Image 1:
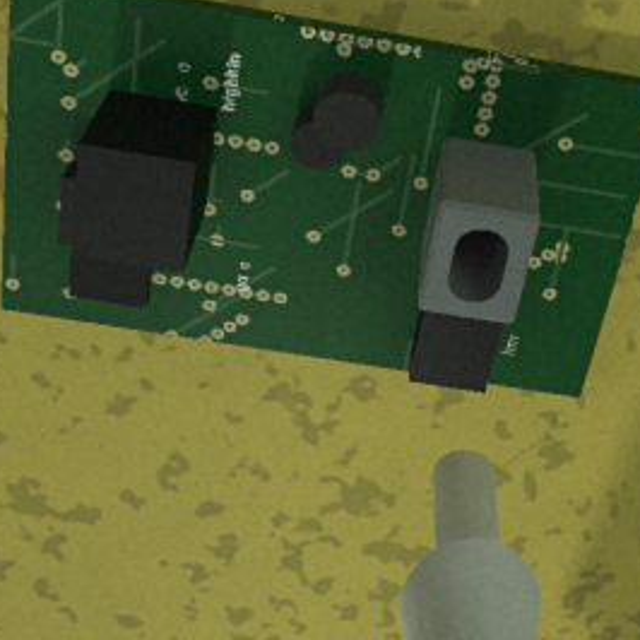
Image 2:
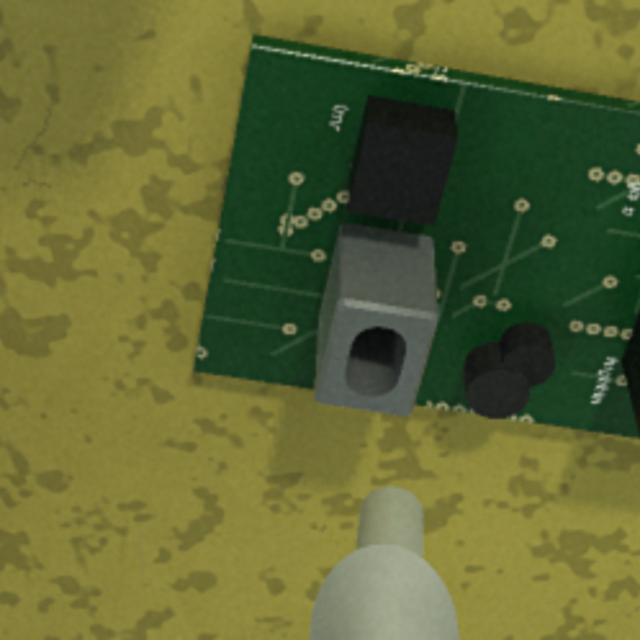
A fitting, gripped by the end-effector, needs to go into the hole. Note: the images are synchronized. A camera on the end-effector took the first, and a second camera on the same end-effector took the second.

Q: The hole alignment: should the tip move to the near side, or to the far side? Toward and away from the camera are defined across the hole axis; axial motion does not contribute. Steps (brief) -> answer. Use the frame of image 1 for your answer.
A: Image 1: tip at [462, 482], hole at [477, 266]
Image 2: tip at [391, 527], hole at [375, 362]
Let g be the gap along the axis, d the offset away from image 1's camera, and s the offset to the right in image 1
s ≈ -0.9 mm
In image 1 it looks 14.1 mm out along the axis: 0.59 g + 0.81 d + 0.01 s = 14.1
In image 2 it looks 10.2 mm out along the axis: 0.66 g - 0.75 d - 0.02 s = 10.2
Solving: g = 19.3 mm, d = 3.4 mm
So: Near side
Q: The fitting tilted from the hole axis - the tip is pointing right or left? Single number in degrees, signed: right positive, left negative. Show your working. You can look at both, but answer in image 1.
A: Tip at [462, 482]
10 mm back along its center line: [470, 622]
If it were straight, that would be at [460, 609]
The difference has a component of 10.5 px right
At about 16.91 px/mm, that's 10.5 / 16.91 = 0.6 mm
Its tail end leans asin(0.6 / 10) = 3° that way, so its tip points left
So: -3
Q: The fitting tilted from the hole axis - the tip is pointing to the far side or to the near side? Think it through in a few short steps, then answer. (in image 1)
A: Tip at [462, 482]
10 mm back along its center line: [470, 622]
If it were straight, that would be at [460, 609]
The difference has a component of 14.0 px to the far side
At about 11.71 px/mm, that's 14.0 / 11.71 = 1.2 mm
Its tail end leans asin(1.2 / 10) = 7° that way, so its tip points to the near side
So: Near side
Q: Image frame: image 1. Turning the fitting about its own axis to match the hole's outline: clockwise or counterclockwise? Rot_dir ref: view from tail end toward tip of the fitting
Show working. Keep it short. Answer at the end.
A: Across its tip, its midline runs from [432, 484] to [493, 481]
Matched to the hole, that would run from [432, 480] to [492, 485]
So it's rolled about 11° counterclockwise
So: Clockwise
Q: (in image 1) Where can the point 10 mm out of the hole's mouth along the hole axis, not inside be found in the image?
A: [477, 349]
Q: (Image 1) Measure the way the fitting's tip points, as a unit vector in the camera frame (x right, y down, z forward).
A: [-0.06, -0.56, 0.83]
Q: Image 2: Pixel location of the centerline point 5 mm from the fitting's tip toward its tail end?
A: [387, 586]
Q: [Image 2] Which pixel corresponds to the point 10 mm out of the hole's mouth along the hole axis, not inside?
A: [375, 458]
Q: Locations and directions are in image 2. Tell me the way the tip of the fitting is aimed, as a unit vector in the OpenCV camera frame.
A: [0.06, -0.35, 0.93]
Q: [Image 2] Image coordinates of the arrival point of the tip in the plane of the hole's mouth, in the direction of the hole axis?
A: [387, 327]
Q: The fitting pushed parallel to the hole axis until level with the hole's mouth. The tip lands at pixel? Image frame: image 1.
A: [466, 302]
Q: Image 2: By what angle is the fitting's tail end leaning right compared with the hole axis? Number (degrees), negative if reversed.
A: -3
